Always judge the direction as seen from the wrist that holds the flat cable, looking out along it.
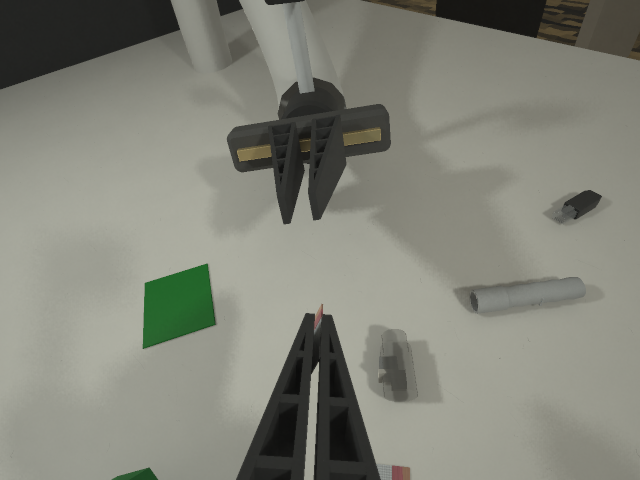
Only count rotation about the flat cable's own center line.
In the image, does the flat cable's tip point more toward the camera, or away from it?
Away
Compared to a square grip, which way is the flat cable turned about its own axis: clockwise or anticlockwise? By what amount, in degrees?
Clockwise, 20°
